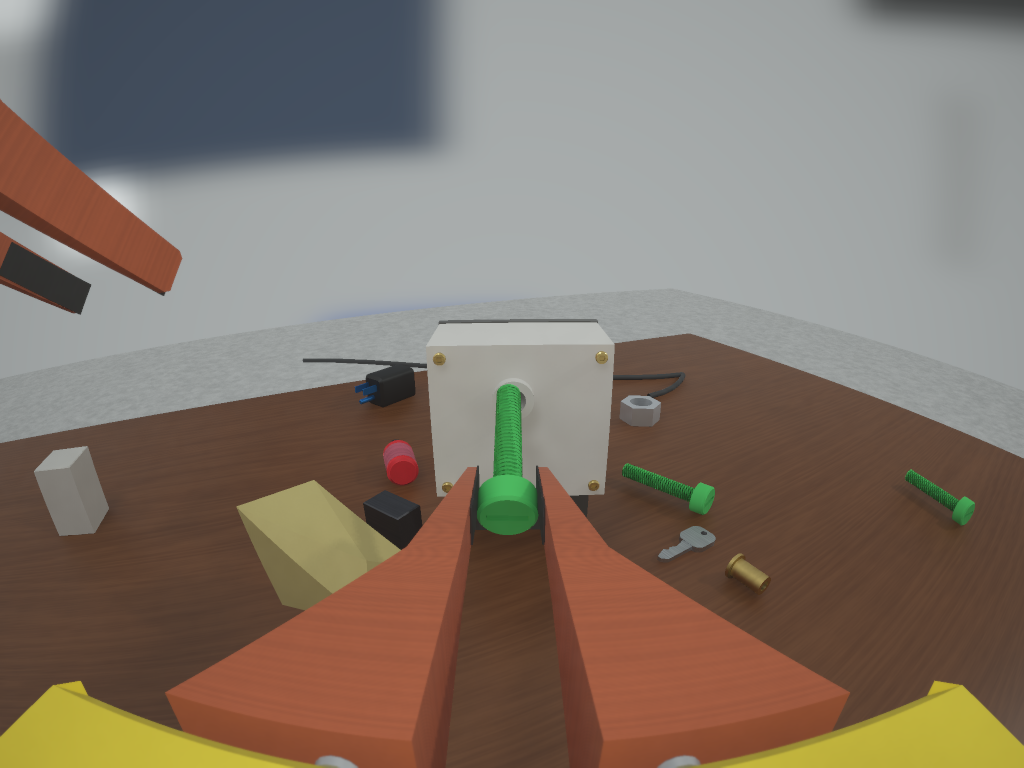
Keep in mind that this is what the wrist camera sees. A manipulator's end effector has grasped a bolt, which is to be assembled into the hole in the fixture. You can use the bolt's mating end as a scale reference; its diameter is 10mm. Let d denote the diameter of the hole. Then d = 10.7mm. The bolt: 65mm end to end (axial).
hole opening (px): [513, 401]
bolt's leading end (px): [508, 393]
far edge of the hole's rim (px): [513, 413]
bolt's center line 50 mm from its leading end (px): [507, 483]
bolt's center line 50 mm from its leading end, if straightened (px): [509, 448]
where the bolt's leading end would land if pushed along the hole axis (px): [508, 388]
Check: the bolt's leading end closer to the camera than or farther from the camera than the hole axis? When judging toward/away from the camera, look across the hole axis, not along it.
closer
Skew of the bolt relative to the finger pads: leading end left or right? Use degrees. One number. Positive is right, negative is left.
0
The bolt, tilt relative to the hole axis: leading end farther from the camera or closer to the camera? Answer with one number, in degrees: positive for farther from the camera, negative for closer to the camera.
-16
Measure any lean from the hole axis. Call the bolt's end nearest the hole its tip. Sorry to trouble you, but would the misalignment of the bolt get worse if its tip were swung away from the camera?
No
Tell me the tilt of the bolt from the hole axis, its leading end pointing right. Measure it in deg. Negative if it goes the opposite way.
1
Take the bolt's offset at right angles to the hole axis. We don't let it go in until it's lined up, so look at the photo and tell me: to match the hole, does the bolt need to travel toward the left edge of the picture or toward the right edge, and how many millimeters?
Toward the right edge, 1.8 mm
